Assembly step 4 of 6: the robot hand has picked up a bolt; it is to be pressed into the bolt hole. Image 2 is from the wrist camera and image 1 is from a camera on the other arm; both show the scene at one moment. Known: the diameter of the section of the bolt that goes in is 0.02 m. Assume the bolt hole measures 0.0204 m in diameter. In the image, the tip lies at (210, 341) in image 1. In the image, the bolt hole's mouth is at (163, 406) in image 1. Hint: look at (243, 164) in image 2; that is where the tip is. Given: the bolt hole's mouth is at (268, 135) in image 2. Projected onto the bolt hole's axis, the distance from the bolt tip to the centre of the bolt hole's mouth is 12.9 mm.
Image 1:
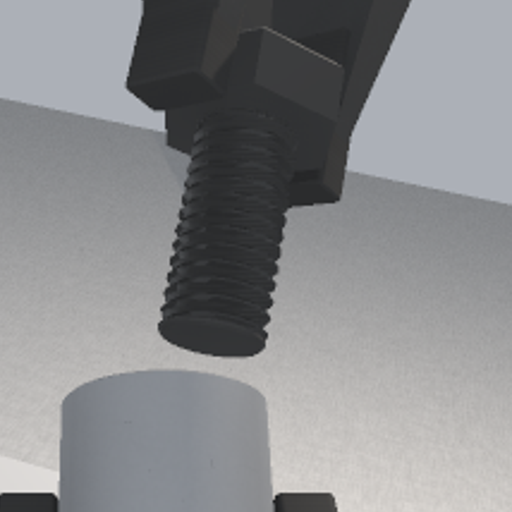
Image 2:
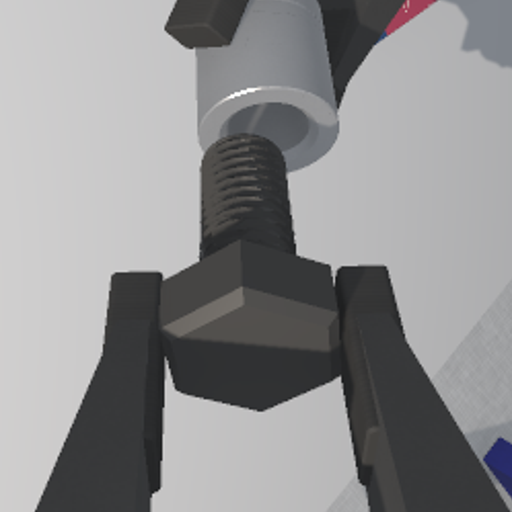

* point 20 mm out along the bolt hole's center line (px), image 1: (161, 300)
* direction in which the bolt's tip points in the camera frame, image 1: [-0.19, 0.94, -0.28]
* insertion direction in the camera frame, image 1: [0.00, 0.92, -0.40]
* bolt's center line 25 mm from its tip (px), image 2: (247, 242)
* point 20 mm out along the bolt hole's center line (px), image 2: (274, 202)
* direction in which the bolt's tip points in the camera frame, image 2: [-0.02, -0.63, 0.78]
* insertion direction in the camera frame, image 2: [-0.04, -0.79, 0.61]
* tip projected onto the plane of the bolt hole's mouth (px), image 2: (240, 121)
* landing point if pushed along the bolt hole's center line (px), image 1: (213, 410)
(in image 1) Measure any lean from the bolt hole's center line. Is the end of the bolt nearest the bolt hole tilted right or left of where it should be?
left
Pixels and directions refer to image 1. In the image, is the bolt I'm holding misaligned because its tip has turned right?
No
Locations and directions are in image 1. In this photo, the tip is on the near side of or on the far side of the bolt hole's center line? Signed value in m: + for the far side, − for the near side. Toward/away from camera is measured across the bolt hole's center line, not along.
0.0027
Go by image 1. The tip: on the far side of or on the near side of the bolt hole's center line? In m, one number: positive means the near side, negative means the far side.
-0.0027
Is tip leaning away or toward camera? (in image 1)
away
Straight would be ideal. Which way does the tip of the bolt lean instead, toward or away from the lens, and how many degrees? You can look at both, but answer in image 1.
Away from the lens, 6.5°
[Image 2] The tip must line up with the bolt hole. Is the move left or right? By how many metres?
right, 0.0066 m
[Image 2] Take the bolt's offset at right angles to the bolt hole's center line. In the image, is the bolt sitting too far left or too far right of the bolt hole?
Left
